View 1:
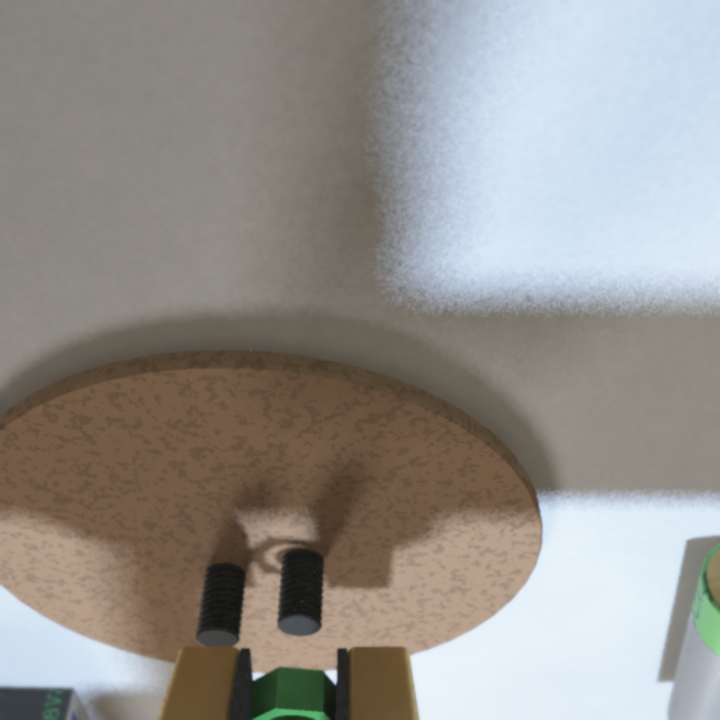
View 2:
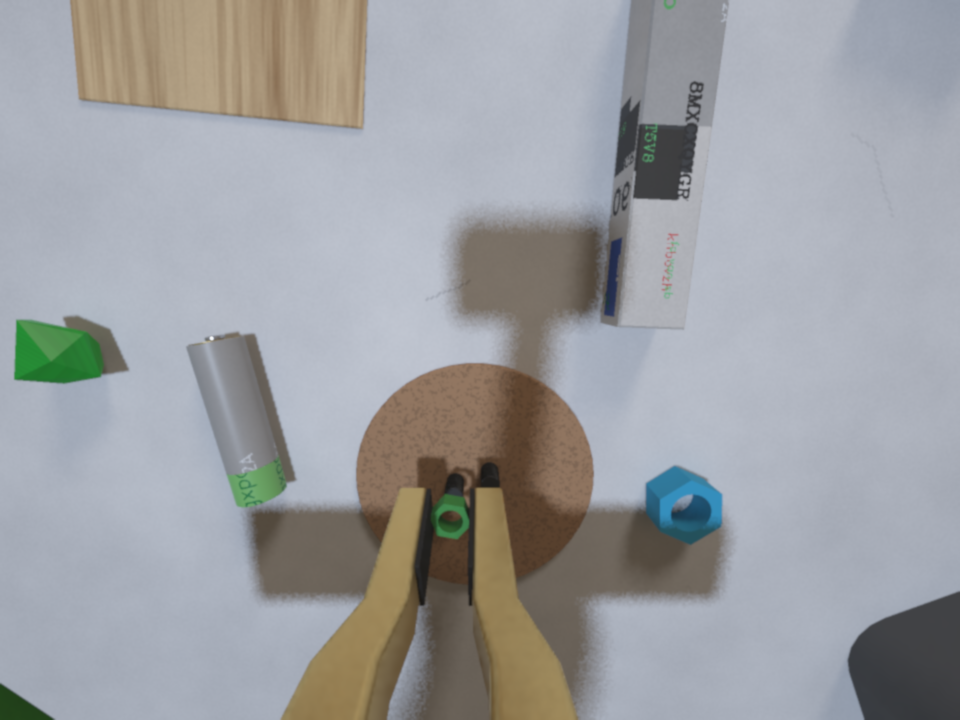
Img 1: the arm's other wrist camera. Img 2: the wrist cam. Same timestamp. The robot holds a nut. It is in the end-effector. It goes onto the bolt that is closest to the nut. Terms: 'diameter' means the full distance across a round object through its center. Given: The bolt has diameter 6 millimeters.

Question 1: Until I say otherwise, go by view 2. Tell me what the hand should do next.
It's lined up and straight, so guide it straight on.
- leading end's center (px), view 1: [295, 683]
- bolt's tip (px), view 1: [299, 627]
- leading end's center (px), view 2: [451, 510]
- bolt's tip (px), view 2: [453, 497]
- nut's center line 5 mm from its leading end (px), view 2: [450, 521]
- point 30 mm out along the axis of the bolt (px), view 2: [444, 570]
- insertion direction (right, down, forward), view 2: [0.00, -0.18, 0.98]
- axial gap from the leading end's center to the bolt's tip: 7.3 mm
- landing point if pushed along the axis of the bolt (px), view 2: [453, 496]
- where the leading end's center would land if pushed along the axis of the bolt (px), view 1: [299, 627]
